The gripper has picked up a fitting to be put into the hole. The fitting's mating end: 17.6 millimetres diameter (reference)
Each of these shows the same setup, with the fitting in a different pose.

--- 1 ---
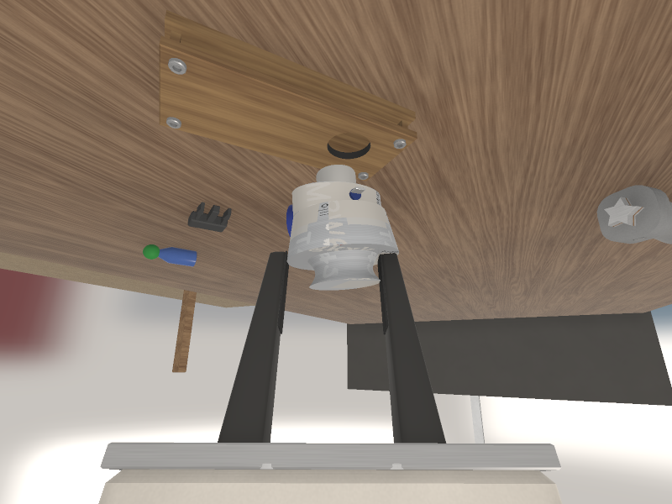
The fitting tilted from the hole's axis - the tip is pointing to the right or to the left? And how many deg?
Left, 5 degrees

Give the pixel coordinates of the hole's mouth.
(348, 146)

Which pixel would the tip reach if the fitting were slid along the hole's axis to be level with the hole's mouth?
(335, 146)

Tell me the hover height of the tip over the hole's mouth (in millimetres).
14.2 mm

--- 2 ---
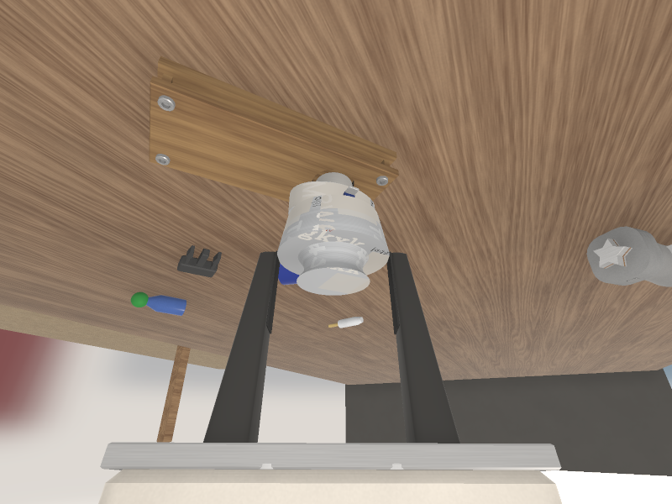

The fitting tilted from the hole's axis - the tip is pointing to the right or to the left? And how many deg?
0 degrees

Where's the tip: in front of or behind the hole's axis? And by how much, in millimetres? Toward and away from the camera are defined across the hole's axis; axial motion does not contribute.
In front, 0.1 mm

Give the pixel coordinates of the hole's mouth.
(333, 184)

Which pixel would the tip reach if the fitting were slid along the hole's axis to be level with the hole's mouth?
(333, 183)

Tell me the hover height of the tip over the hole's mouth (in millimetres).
0.2 mm

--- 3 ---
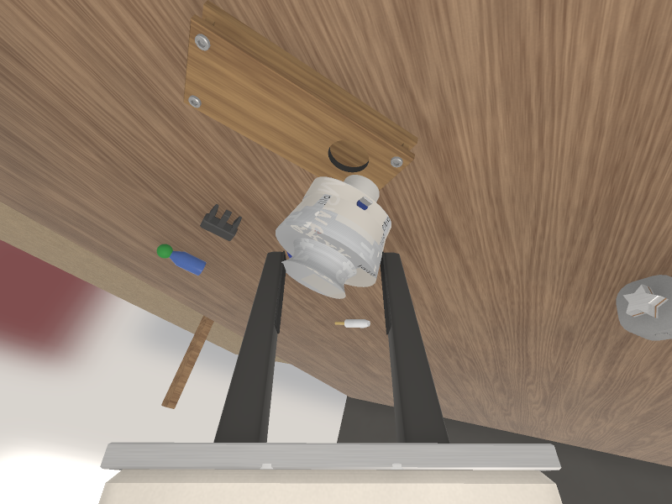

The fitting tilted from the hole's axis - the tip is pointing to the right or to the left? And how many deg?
Right, 10 degrees

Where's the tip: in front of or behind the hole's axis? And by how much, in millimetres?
Behind, 1.5 mm

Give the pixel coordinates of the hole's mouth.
(348, 157)

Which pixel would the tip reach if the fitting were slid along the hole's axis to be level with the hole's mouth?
(368, 165)

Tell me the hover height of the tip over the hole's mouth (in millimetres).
14.0 mm

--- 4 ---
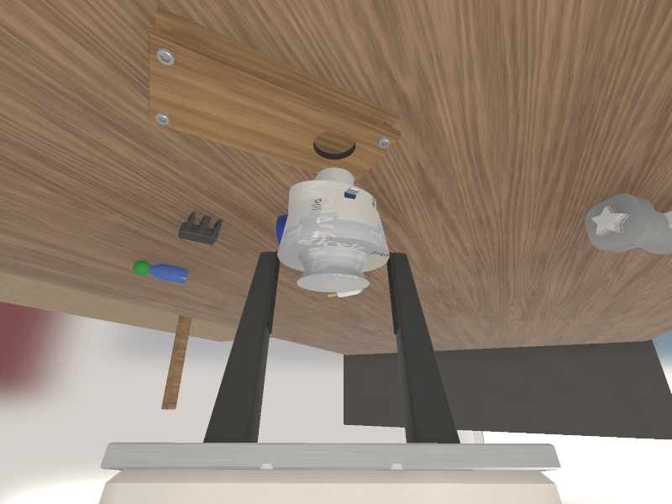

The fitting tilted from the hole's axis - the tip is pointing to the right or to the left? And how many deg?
0 degrees

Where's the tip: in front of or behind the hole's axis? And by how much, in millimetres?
Behind, 2.9 mm

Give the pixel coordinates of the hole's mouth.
(334, 145)

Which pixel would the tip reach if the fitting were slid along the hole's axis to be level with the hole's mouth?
(334, 150)

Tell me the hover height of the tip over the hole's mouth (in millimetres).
16.2 mm

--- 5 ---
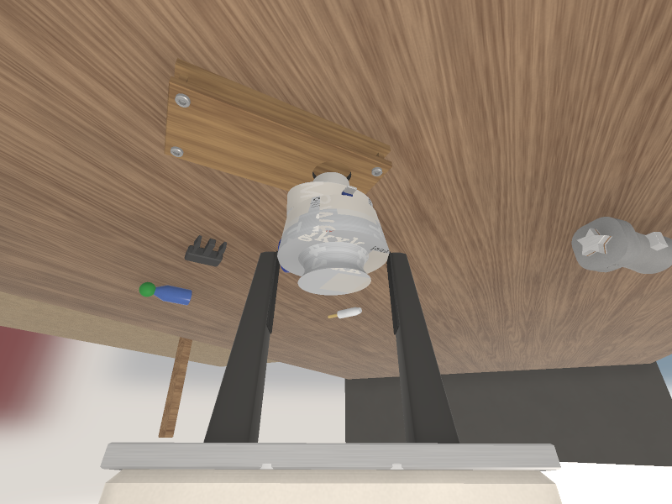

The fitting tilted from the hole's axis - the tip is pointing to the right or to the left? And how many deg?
Left, 2 degrees

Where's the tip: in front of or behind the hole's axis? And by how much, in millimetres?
In front, 9.4 mm

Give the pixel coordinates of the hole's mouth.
(331, 174)

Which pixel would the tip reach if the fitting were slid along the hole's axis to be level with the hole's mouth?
(330, 162)

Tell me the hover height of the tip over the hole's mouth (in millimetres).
13.4 mm

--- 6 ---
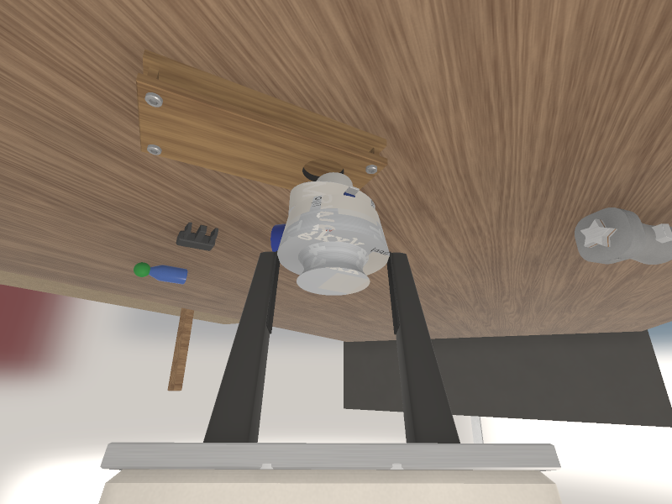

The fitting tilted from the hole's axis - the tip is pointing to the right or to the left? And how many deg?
0 degrees

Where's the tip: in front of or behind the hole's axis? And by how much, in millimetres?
In front, 0.5 mm

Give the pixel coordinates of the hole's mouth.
(323, 171)

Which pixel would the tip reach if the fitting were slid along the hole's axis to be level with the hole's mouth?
(334, 171)

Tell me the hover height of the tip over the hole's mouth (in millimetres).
7.1 mm

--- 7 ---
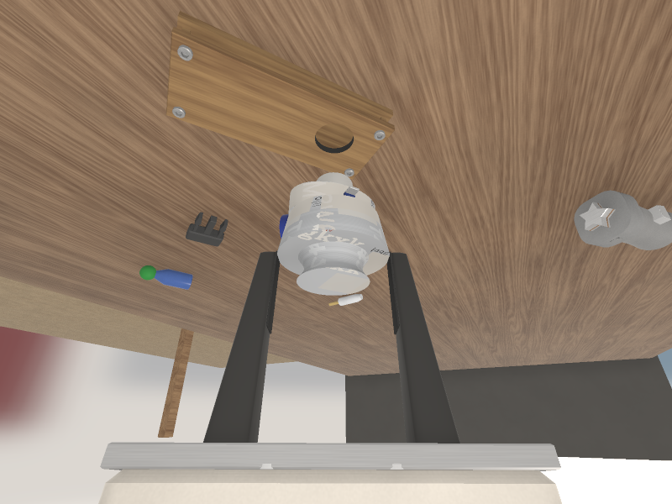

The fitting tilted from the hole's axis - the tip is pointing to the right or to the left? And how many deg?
0 degrees

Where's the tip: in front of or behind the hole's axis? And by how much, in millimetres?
0.0 mm

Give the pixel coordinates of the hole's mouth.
(334, 139)

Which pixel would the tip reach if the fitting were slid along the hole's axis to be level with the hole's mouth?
(334, 139)

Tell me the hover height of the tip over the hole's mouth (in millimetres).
29.2 mm

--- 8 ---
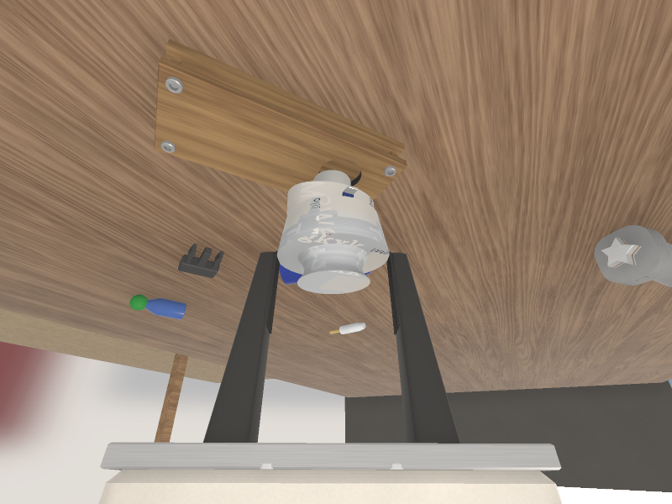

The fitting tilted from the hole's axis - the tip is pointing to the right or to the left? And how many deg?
Left, 2 degrees

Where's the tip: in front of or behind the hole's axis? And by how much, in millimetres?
Behind, 1.5 mm

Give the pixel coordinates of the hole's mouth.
(340, 174)

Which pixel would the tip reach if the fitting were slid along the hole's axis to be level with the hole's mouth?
(331, 177)

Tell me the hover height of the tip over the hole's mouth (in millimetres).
2.6 mm
